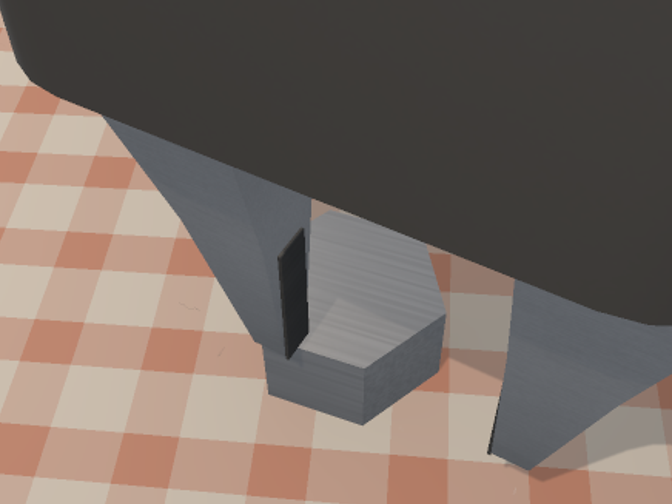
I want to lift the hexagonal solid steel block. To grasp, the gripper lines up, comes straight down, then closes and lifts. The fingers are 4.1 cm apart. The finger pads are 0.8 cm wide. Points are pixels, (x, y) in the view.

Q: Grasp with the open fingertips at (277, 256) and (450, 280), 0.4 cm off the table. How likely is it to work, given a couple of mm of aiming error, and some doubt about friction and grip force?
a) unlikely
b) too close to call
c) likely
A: b
